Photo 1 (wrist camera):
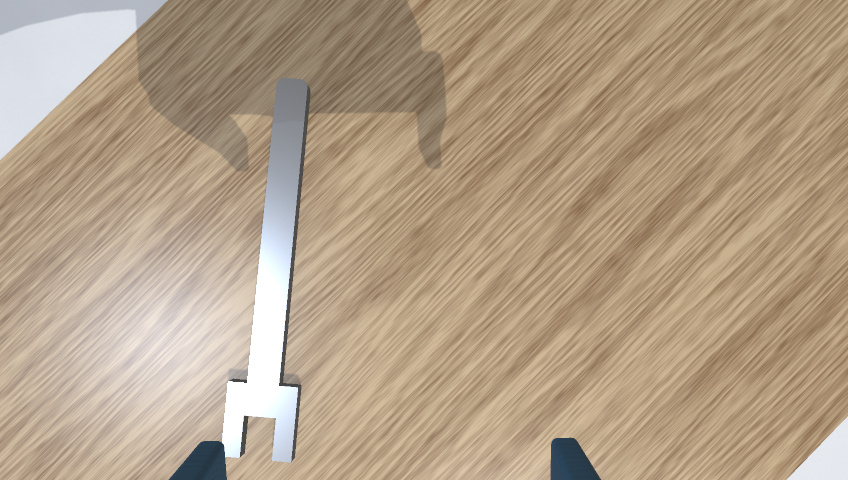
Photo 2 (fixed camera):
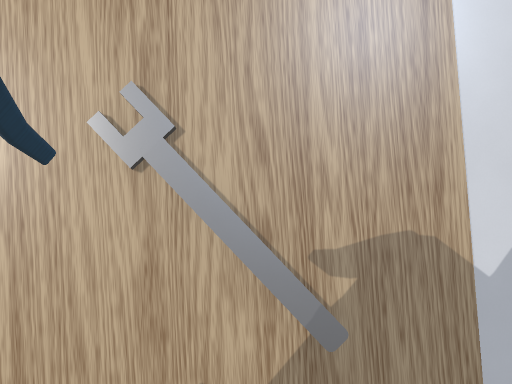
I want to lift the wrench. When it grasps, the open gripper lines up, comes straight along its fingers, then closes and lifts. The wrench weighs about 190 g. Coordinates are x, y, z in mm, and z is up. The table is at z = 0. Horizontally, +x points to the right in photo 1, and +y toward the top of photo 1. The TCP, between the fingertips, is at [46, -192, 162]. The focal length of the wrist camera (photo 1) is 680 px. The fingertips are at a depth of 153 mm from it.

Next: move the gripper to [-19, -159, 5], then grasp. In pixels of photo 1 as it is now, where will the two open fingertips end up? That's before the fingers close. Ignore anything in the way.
[189, 302] and [347, 300]

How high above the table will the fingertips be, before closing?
5 mm

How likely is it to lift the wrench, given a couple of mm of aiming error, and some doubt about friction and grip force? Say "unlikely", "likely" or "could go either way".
likely
